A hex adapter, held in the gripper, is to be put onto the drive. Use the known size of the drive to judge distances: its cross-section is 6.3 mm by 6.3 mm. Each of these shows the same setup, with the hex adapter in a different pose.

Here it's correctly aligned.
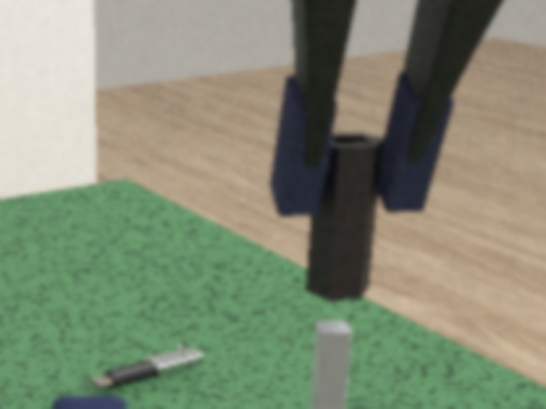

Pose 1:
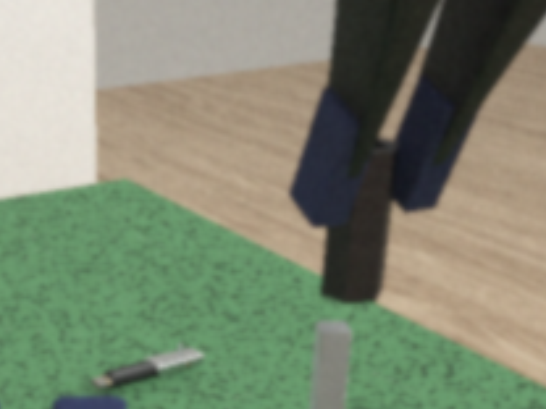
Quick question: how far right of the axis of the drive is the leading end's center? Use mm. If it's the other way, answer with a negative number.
3.0
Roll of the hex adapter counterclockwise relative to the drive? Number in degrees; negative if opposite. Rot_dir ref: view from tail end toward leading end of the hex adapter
4
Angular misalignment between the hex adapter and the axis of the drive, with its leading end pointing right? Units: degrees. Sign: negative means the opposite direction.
0
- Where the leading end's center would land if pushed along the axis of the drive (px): (348, 323)

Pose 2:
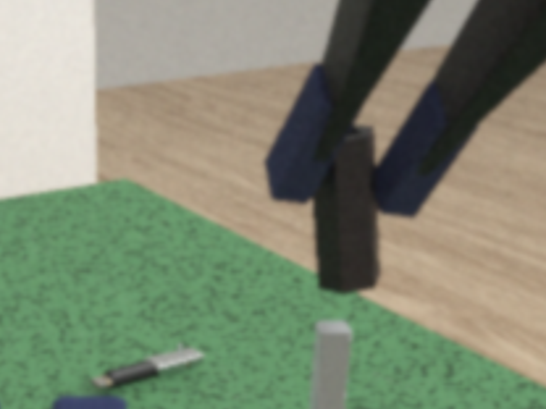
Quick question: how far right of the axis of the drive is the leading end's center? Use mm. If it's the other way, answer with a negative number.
2.4
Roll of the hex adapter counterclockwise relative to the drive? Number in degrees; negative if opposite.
5
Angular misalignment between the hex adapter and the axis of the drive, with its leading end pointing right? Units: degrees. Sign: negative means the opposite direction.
7
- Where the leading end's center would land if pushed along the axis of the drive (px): (345, 325)

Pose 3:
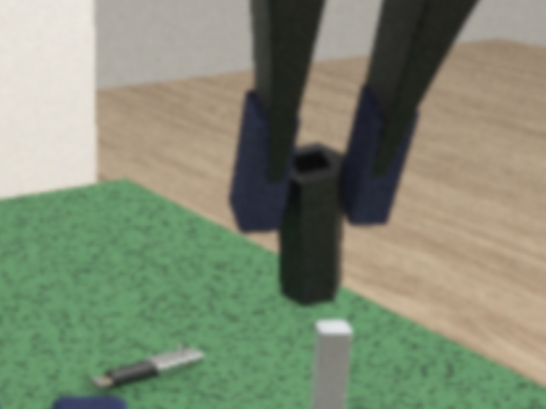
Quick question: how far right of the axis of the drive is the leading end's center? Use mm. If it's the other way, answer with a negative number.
-5.3
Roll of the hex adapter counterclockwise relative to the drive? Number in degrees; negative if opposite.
5
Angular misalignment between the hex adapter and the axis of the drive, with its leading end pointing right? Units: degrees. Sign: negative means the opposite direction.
3
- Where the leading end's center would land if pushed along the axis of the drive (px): (307, 326)

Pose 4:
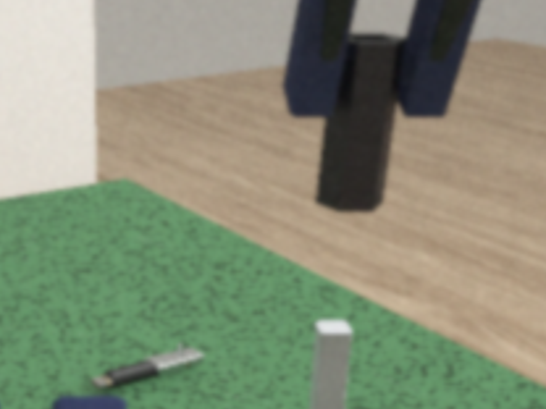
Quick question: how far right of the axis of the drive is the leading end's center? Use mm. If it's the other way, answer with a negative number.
0.9
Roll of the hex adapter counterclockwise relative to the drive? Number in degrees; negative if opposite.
-1
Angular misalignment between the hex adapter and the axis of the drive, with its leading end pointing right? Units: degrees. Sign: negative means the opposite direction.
-2
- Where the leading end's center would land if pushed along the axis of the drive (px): (337, 335)

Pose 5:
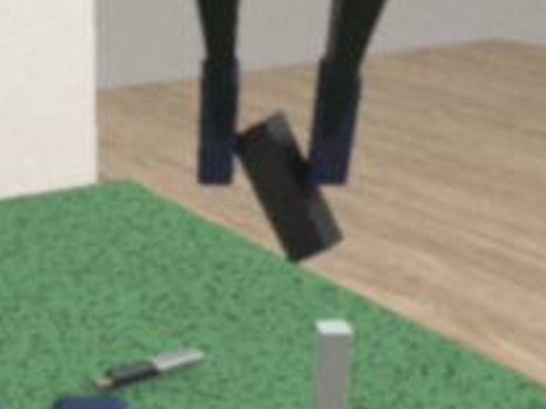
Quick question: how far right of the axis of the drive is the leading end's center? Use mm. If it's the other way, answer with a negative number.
-4.9
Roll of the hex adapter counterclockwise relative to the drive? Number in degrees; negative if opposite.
-18
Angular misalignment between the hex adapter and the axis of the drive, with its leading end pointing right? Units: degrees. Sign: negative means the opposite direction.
29
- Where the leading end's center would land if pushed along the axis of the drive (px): (313, 290)

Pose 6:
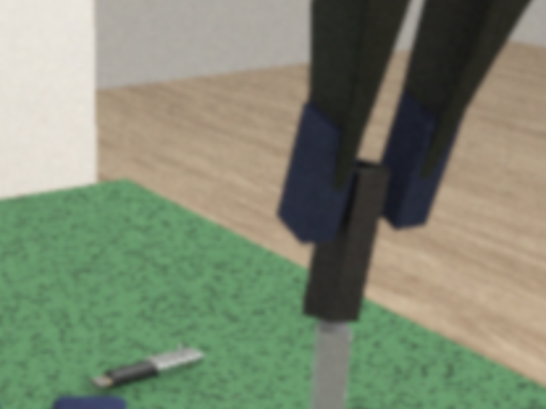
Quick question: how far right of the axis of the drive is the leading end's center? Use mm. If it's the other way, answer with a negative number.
-1.1
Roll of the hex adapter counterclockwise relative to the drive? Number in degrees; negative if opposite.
18
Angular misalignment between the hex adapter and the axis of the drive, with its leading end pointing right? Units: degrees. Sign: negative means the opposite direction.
-6
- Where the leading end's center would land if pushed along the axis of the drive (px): (328, 327)

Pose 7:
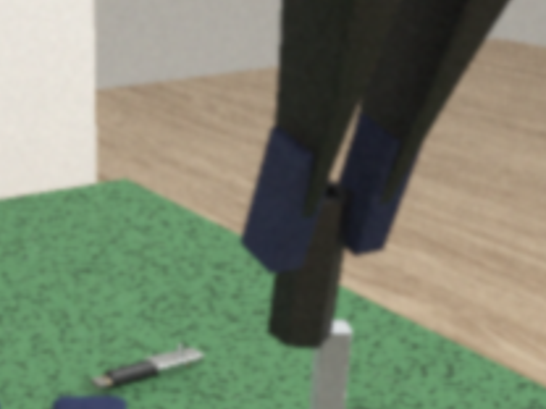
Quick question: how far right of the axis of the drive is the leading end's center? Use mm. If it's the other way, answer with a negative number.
-6.9
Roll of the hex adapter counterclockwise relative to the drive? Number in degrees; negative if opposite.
-4
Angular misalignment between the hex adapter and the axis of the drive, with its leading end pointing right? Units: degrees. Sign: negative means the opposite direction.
-3
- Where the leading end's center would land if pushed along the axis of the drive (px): (298, 338)
